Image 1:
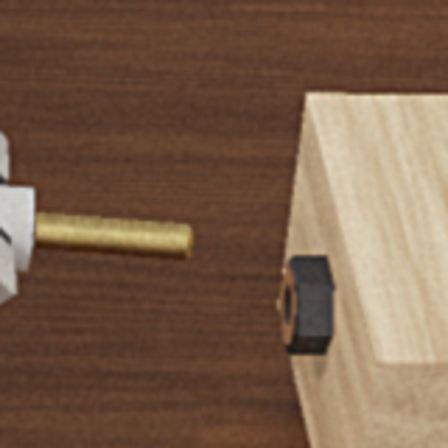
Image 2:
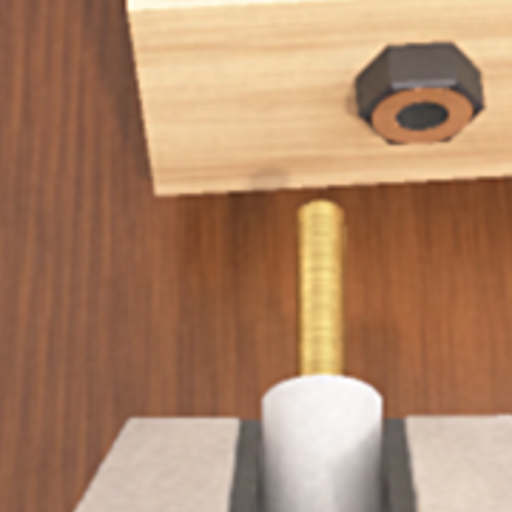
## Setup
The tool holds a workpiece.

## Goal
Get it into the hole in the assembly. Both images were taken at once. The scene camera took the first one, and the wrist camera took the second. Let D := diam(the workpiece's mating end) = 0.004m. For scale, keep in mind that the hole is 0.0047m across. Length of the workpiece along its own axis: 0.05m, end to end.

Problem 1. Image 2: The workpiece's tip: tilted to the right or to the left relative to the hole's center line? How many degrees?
3.2° right
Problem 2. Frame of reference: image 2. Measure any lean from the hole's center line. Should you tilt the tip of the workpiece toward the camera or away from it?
toward
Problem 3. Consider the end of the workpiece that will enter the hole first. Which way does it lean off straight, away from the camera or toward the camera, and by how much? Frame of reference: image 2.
Away from the camera, 2.8°
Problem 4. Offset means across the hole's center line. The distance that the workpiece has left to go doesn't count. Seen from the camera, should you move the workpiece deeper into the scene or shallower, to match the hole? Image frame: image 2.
Deeper
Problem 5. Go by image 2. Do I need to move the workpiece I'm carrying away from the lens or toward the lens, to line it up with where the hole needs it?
I need to move it away from the lens.
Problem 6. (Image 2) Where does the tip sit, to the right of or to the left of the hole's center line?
left
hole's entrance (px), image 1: (287, 305)
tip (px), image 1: (191, 242)
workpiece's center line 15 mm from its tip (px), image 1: (55, 232)
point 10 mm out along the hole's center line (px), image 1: (196, 304)
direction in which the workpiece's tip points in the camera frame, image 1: [1.00, 0.07, 0.05]
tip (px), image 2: (320, 209)
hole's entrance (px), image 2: (422, 116)
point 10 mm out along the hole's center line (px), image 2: (432, 216)
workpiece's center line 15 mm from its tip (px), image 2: (321, 369)
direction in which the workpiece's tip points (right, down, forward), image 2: [0.00, -0.86, 0.51]
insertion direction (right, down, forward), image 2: [-0.06, -0.88, 0.47]
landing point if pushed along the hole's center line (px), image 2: (313, 111)
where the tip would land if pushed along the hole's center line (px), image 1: (277, 243)
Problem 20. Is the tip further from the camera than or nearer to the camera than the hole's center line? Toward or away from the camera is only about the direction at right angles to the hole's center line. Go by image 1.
further
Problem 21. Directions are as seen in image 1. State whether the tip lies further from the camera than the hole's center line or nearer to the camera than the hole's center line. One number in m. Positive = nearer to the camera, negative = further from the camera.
-0.0066
